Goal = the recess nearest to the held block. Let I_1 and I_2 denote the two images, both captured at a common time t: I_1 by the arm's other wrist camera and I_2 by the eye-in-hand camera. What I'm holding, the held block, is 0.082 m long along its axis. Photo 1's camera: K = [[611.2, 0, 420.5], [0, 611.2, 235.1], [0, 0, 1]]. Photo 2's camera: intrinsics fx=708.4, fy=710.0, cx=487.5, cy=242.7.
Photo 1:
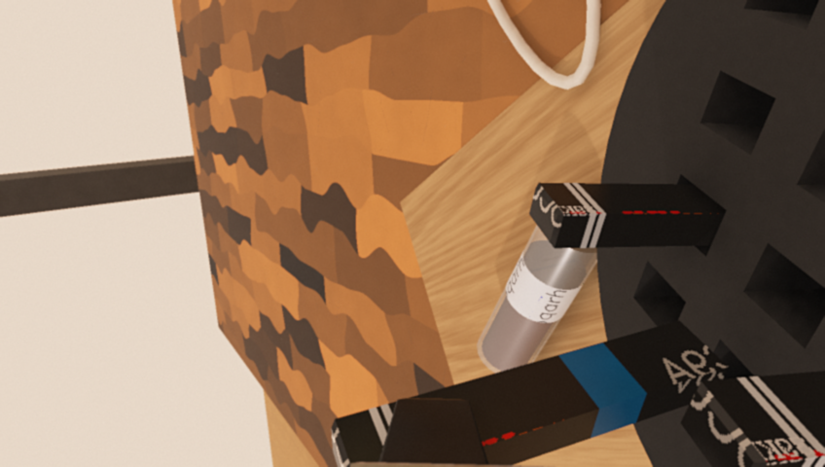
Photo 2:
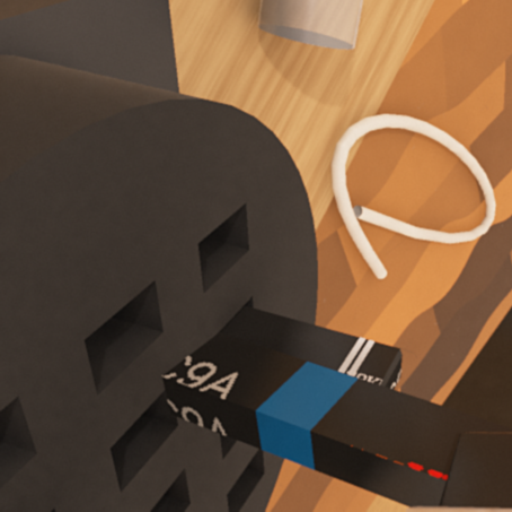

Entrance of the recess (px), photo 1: [734, 387]
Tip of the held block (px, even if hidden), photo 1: [700, 356]
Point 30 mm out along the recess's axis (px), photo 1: [618, 398]
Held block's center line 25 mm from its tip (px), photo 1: [605, 385]
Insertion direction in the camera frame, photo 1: [0.97, -0.01, 0.25]
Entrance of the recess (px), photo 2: [127, 335]
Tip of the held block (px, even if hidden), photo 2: [191, 370]
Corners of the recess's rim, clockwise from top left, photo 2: [84, 340], [155, 279], [163, 332], [97, 395]
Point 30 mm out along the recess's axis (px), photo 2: [276, 378]
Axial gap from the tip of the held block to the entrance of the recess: 10.4 mm
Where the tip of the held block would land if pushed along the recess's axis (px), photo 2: [143, 356]
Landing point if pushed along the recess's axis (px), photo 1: [739, 353]
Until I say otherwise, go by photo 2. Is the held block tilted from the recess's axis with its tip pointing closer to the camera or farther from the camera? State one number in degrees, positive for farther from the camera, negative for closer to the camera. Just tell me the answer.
+10
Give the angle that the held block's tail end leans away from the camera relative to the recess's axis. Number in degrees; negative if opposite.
-10
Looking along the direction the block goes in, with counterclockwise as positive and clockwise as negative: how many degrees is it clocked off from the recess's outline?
-2°
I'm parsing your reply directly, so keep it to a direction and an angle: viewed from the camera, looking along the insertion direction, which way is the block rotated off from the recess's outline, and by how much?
clockwise 2°
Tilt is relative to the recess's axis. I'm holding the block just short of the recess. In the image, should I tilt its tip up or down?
Down
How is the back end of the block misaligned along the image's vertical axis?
Tilted down
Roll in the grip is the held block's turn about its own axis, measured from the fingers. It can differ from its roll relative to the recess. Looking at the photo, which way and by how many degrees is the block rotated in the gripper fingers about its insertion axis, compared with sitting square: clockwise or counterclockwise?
clockwise, 3°
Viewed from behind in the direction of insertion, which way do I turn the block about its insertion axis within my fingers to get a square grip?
Anticlockwise
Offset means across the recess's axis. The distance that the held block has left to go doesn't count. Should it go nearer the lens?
Yes
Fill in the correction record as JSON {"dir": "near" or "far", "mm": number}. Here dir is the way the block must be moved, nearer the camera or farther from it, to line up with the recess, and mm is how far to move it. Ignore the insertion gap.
{"dir": "near", "mm": 7.8}
